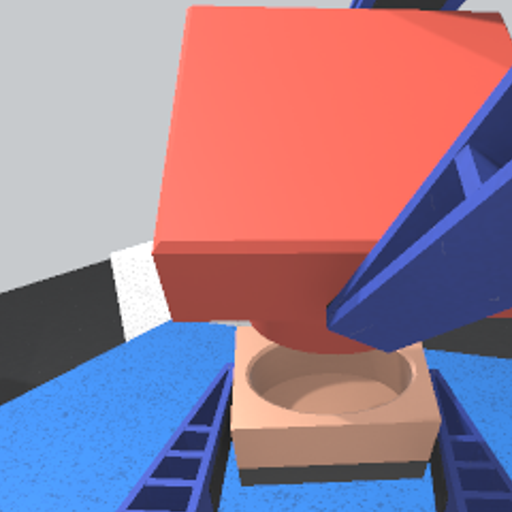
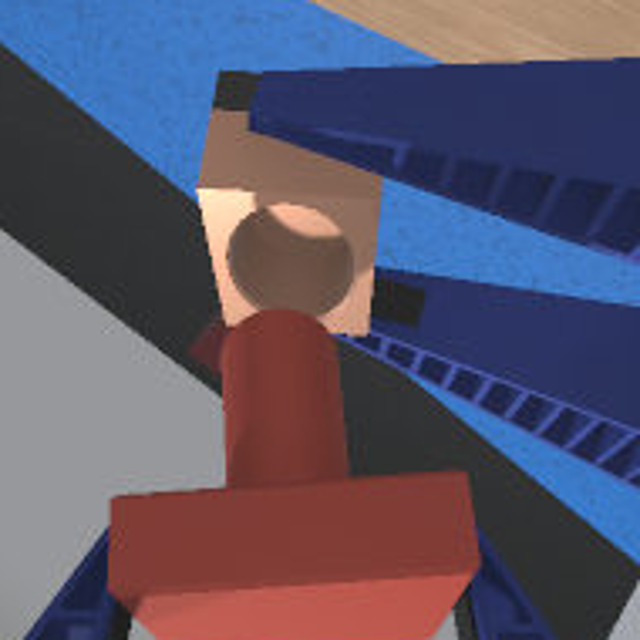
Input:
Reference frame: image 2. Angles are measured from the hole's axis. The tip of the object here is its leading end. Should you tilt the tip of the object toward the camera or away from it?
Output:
toward
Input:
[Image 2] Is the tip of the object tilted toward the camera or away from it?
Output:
away
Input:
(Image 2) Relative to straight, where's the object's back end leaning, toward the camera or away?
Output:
It's leaning toward the camera.
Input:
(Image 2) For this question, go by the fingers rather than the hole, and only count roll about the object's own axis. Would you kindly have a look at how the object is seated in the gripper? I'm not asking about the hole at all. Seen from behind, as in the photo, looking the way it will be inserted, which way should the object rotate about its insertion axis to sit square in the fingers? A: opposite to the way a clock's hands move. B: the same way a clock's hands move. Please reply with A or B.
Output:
B
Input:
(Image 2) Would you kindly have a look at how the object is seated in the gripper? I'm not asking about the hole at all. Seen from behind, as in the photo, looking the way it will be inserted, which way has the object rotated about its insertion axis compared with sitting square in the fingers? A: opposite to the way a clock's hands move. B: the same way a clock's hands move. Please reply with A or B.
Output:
A
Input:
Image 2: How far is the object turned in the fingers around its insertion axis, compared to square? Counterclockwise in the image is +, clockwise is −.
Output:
2.1°
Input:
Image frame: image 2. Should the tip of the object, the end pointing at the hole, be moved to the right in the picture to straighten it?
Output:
Yes
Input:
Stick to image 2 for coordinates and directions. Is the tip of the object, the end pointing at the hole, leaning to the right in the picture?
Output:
No
